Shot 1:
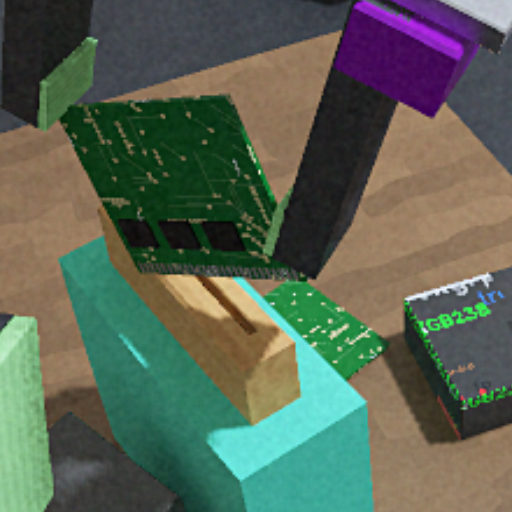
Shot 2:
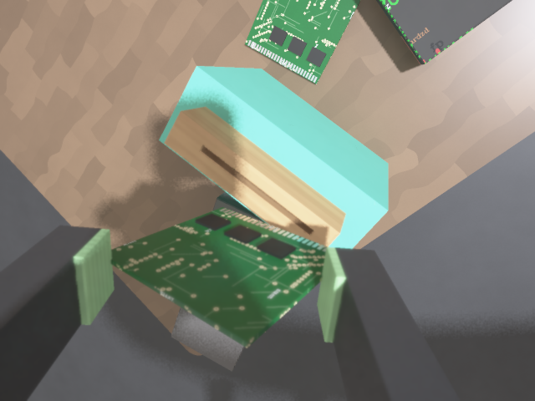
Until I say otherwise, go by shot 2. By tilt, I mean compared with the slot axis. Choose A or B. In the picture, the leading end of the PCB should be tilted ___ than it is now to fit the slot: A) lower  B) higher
B

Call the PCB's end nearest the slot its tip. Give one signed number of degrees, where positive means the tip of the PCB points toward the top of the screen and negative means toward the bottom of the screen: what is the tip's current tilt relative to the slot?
-2

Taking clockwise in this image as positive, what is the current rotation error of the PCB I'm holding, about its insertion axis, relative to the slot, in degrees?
-29°

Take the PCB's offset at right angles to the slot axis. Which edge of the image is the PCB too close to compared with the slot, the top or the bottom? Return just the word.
bottom

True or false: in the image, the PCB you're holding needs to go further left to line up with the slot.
True

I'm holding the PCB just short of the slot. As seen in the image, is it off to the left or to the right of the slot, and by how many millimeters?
To the right, 12.9 mm

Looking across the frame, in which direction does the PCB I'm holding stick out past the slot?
To the right.

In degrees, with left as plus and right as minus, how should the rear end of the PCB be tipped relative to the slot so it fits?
-18°
